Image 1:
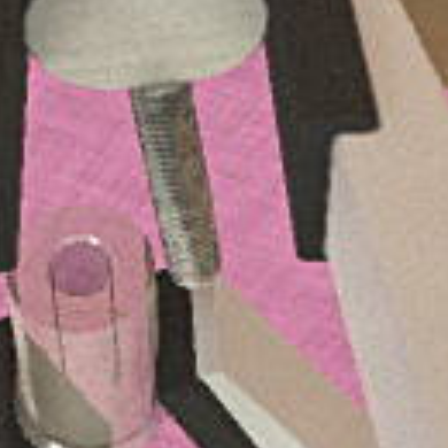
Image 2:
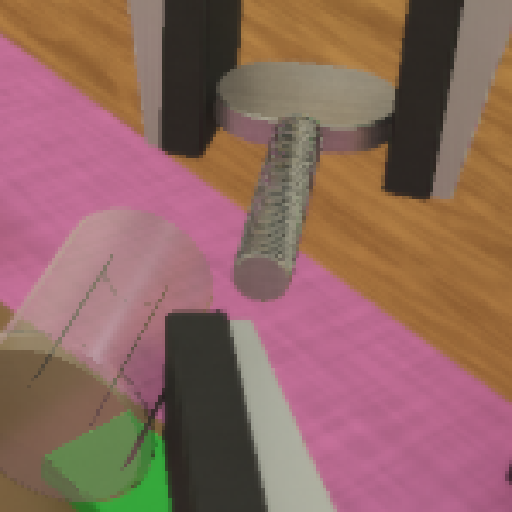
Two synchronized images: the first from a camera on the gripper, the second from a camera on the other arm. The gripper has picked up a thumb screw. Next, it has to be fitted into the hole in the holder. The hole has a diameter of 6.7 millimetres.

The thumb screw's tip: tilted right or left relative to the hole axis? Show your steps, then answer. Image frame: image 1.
Tip at (195, 264)
30 mm back along its center line: (155, 63)
If it were straight, that would be at (191, 63)
The difference has a component of 36.0 px left
At about 10.93 px/mm, that's 36.0 / 10.93 = 3.3 mm
Its tail end leans asin(3.3 / 30) = 6° that way, so its tip points right
Answer: right
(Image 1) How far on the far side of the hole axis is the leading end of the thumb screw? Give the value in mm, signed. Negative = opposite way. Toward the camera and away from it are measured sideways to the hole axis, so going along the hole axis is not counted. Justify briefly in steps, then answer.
Image 1: tip at (195, 264), hole at (79, 265)
Image 2: tip at (260, 279), hole at (137, 274)
Let g be the gap along the axis, d the offset away from image 1's camera, and s the offset to the right in image 1
s ≈ 12.2 mm
In image 1 it looks -1.3 mm out along the axis: 0.58 g + 0.81 d - 0.06 s = -1.3
In image 2 it looks 5.8 mm out along the axis: 0.66 g - 0.7 d + 0.28 s = 5.8
Solving: g = 1.6 mm, d = -1.9 mm
Answer: -1.9
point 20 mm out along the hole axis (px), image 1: (66, 140)
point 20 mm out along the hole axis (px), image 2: (196, 175)
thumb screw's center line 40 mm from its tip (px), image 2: (309, 91)
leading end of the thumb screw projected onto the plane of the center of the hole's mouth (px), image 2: (256, 288)
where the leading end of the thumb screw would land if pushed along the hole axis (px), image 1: (195, 273)
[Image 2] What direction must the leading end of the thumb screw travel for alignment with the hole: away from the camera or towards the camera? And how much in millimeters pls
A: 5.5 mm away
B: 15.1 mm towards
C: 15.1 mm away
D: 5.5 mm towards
A
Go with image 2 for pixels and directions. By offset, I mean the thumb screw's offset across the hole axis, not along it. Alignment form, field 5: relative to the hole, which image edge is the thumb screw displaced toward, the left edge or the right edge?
Right edge
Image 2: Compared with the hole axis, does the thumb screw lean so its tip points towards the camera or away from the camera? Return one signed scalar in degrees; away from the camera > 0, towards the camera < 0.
-3
